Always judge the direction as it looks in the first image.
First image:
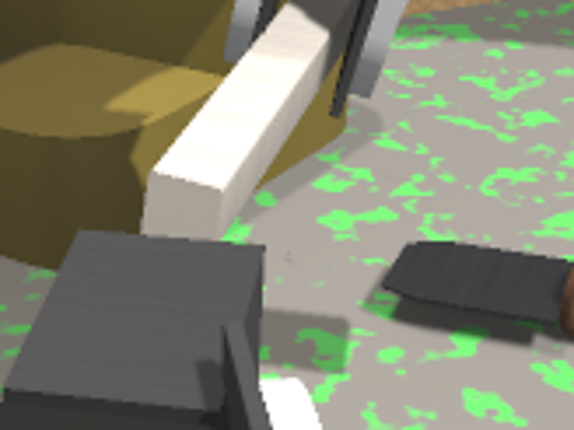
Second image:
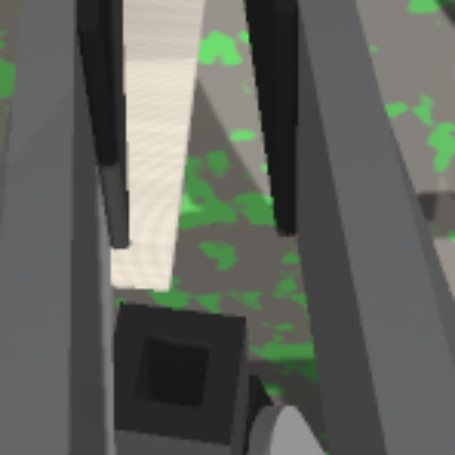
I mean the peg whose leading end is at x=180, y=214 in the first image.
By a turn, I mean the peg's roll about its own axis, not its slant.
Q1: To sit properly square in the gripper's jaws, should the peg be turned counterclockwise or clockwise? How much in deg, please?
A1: clockwise, 5°
